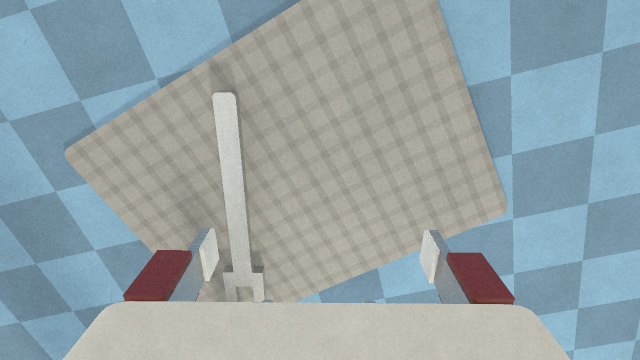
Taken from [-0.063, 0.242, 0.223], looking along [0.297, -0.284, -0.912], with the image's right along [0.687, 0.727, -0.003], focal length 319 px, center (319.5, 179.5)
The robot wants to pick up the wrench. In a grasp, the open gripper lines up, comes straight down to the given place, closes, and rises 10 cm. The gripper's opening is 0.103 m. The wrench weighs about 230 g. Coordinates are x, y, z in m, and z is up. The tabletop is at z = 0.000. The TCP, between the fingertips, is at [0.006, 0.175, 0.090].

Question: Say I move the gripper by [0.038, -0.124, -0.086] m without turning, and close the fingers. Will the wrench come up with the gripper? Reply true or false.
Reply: true
